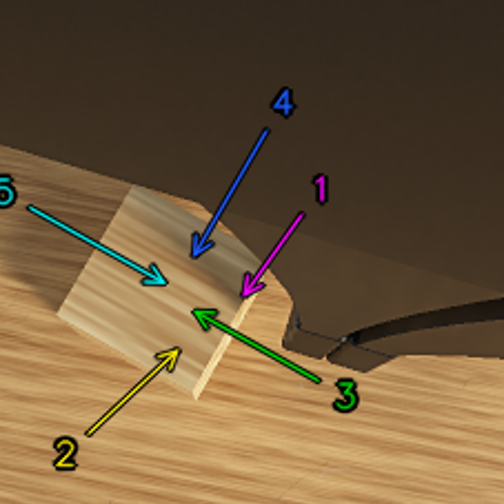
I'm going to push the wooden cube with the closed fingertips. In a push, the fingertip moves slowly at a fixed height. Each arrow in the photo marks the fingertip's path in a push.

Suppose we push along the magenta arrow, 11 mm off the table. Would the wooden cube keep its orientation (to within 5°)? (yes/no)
no
